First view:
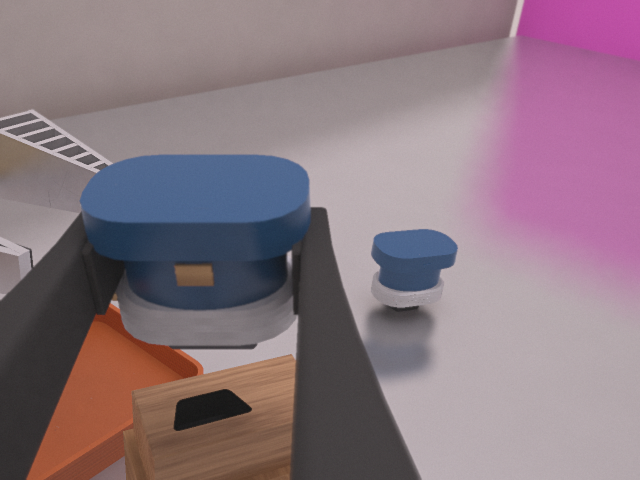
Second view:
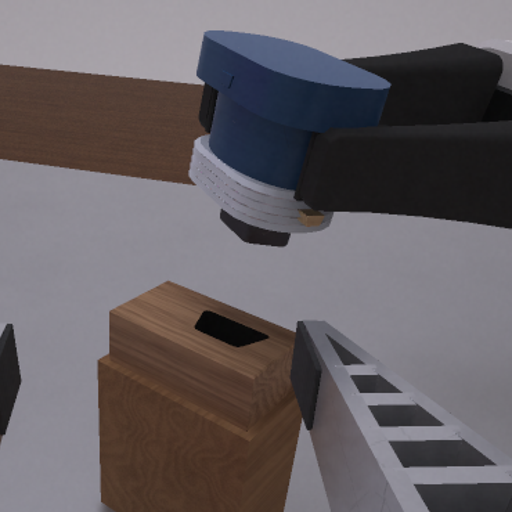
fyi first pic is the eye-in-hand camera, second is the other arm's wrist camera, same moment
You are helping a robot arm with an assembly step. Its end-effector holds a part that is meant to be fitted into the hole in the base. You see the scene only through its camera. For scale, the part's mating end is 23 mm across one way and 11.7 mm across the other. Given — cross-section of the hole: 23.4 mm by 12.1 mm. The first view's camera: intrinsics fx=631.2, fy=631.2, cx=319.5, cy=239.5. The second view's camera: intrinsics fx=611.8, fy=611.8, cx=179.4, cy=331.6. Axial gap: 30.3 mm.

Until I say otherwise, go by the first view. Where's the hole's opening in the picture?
(208, 407)
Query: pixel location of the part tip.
(215, 335)
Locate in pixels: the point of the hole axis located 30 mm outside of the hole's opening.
(210, 324)
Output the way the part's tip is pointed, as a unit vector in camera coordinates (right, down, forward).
[0.00, 0.84, 0.54]
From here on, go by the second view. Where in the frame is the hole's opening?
(226, 330)
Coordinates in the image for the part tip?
(248, 229)
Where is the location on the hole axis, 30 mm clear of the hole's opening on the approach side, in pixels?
(236, 235)
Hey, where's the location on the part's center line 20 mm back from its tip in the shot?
(266, 158)
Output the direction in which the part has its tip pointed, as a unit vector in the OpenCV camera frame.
[-0.17, 0.81, 0.56]
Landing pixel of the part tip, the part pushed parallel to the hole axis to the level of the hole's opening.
(237, 323)
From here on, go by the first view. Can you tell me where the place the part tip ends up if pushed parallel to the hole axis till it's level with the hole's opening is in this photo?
(213, 420)
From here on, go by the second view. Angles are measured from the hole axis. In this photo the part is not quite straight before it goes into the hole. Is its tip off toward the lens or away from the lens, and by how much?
Away from the lens, 2°
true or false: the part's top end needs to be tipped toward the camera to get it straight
false
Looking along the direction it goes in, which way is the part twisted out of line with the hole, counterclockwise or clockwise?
It's twisted 26° clockwise out of line.
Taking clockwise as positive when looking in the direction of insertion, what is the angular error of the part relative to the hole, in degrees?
26°
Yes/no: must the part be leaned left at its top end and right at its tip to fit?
yes
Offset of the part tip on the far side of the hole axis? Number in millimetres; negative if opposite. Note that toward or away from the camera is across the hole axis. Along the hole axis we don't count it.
+4.5
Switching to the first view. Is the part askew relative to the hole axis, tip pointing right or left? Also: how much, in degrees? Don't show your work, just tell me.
6 deg right
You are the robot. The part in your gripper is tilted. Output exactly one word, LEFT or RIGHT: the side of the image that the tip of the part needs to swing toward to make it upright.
LEFT
